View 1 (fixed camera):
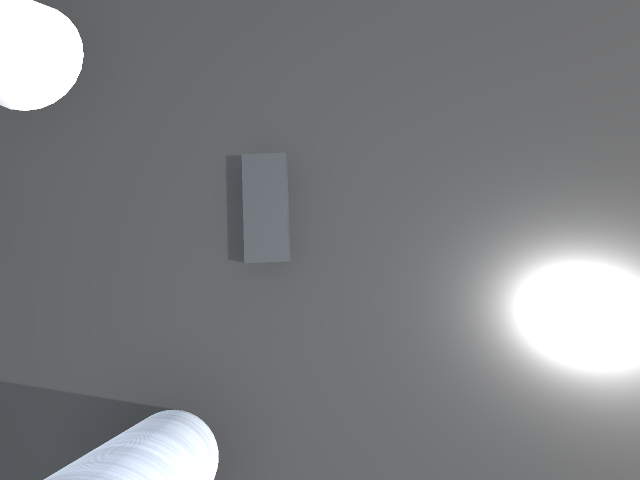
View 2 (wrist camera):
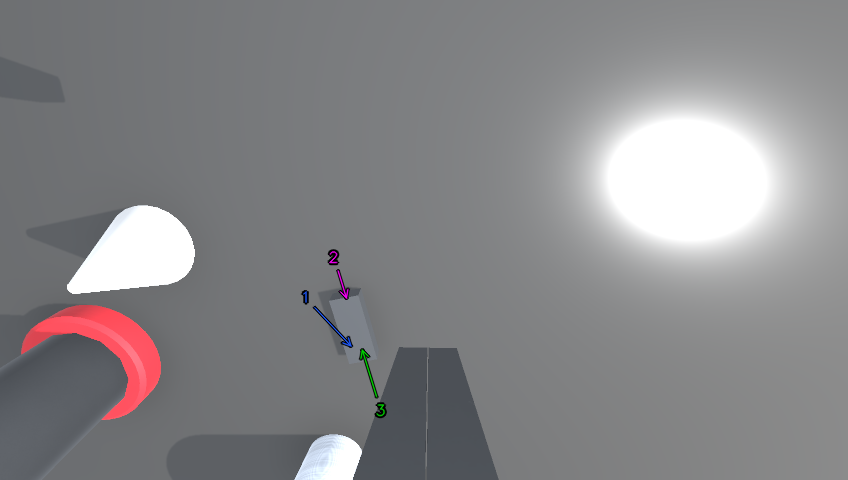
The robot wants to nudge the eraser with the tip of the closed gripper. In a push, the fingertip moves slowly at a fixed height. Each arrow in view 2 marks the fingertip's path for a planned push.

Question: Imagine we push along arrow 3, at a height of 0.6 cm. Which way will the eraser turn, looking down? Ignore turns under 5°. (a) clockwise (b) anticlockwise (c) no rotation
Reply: c
